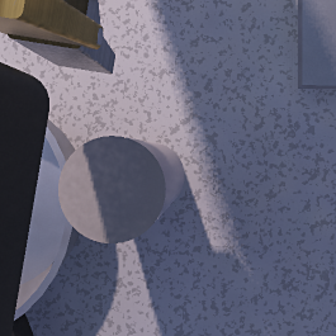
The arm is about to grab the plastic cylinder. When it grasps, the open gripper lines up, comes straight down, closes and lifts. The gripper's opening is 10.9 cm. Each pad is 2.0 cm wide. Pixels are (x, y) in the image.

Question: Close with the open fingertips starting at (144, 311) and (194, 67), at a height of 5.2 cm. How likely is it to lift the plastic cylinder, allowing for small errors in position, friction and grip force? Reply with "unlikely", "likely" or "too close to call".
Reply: too close to call
